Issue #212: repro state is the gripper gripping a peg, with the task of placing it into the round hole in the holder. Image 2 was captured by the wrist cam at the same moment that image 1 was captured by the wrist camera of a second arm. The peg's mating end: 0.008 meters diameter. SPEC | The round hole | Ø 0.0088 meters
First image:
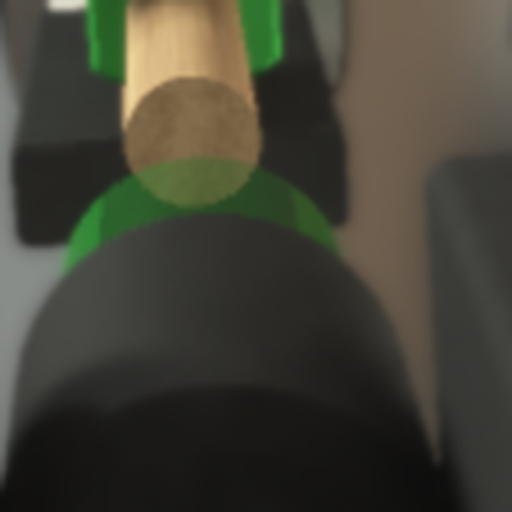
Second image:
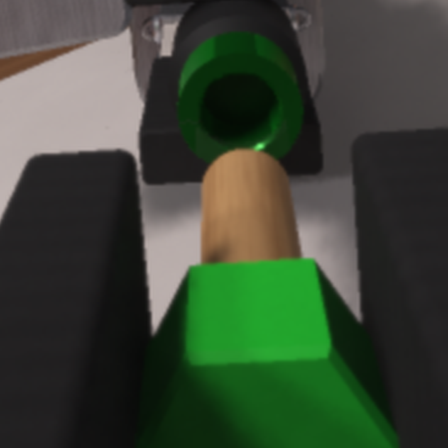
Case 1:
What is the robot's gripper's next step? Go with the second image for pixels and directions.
It's lined up and straight, so guide it straight in.
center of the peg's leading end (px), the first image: (192, 141)
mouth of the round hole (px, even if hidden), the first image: (203, 295)
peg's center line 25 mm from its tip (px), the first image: (183, 18)
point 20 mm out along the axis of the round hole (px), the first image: (192, 147)
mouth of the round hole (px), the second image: (240, 112)
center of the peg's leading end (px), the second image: (246, 190)
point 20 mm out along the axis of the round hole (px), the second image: (245, 186)
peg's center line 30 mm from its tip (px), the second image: (261, 389)
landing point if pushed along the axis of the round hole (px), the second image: (240, 112)
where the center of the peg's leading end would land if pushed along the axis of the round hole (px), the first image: (203, 295)
